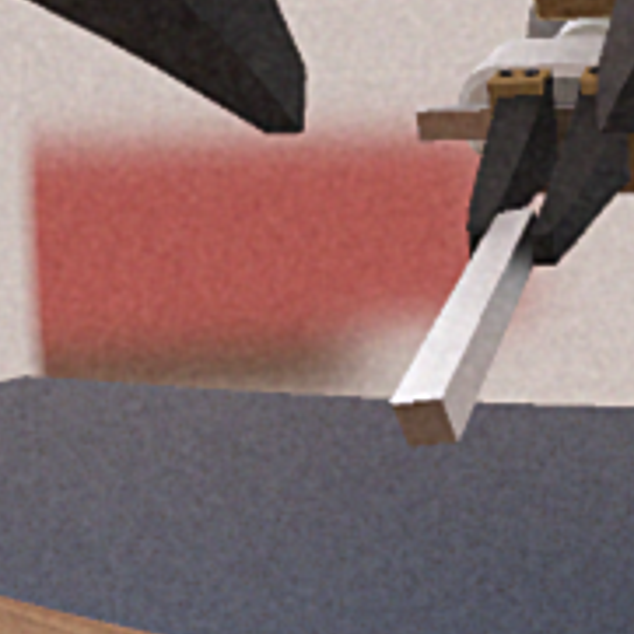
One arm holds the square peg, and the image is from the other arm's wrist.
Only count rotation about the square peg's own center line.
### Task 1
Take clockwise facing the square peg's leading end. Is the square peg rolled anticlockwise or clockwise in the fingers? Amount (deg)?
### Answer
11.4° anticlockwise

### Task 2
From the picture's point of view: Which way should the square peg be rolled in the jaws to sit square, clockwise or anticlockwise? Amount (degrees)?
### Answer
11.4° clockwise

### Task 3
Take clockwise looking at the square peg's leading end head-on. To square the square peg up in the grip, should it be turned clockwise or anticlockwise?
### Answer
clockwise

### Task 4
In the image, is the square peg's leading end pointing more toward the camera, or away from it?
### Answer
toward

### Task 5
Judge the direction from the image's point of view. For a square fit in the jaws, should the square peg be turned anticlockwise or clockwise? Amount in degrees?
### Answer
11.4° clockwise
